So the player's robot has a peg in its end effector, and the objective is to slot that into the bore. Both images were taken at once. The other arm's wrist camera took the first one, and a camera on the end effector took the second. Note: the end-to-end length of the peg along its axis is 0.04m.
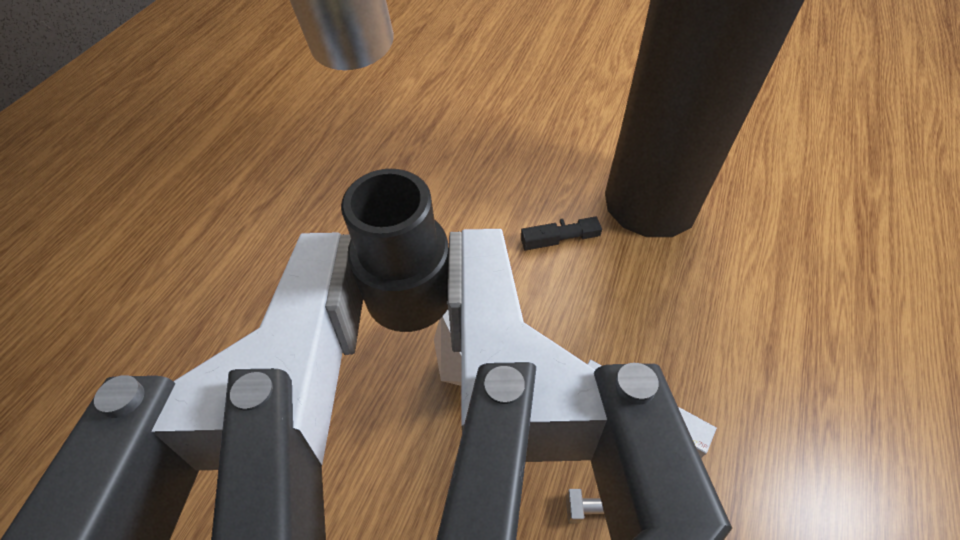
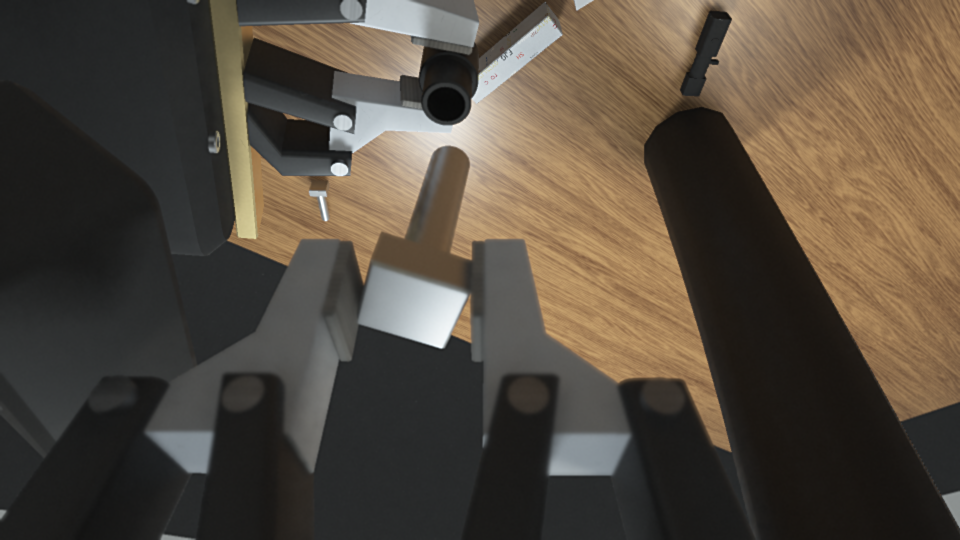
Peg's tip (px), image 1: (351, 39)
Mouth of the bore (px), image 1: (385, 199)
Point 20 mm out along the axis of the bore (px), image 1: (351, 64)
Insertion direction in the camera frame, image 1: [0.02, 0.54, 0.84]
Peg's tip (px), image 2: (450, 163)
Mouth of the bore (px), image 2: (446, 104)
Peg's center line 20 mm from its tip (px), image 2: (433, 225)
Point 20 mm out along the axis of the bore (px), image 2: (441, 156)
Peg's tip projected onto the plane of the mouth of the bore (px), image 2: (454, 107)
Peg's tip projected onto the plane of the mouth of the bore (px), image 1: (387, 187)

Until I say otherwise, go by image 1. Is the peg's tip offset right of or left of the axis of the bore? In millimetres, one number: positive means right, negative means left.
0.6

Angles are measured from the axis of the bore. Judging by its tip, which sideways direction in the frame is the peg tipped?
Right

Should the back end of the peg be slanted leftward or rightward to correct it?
It should be slanted rightward.

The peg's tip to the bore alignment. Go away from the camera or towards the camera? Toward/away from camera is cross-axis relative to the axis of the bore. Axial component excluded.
Towards

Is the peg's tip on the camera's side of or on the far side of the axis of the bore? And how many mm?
1.9 mm to the far side

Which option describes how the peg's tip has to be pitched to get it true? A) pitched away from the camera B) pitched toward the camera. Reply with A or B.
B

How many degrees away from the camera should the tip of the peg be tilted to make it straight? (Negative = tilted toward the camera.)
-6°
